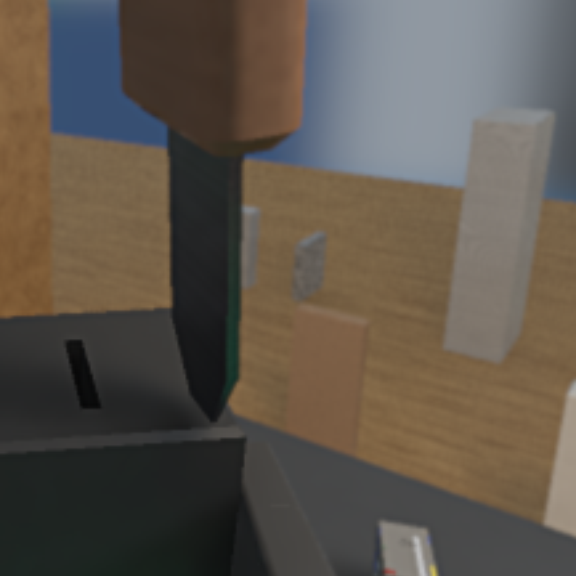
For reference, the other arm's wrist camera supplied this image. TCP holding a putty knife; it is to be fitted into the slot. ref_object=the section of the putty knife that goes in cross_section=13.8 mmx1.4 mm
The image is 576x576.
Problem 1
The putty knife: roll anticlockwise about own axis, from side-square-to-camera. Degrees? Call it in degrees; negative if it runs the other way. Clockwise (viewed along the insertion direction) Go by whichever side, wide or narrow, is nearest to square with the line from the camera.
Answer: 25
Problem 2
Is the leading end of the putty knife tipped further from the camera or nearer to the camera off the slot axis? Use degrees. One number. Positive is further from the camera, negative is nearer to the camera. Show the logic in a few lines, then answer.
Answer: If it were straight, the putty knife would be seen about 55° from end-on
It's seen about 54° from end-on
Its rear end leans 55 - 54 = 1° nearer to the camera, so its leading end points further from the camera
=> 1
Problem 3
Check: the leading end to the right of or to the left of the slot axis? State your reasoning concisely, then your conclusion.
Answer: Leading end at (203, 407), slot at (81, 371)
Gap along the axis ≈ 1.0 mm
Pushed straight in, it lands at (202, 415)
Its miss has a component of 122.6 px to the right
Scale that way ≈ 8.82 px/mm
Offset = 122.6 / 8.82 = 13.9 mm
=> right
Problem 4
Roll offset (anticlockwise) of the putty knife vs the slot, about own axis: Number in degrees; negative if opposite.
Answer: 8
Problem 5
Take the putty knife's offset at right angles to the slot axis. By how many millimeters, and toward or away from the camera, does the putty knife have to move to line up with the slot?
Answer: 6.8 mm away from the camera.
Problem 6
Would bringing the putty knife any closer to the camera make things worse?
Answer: Yes
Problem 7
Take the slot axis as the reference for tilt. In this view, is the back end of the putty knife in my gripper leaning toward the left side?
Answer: Yes
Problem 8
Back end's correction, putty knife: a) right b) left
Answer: a
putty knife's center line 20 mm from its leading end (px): (202, 240)
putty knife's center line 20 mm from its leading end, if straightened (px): (216, 239)
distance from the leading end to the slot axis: 15.5 mm
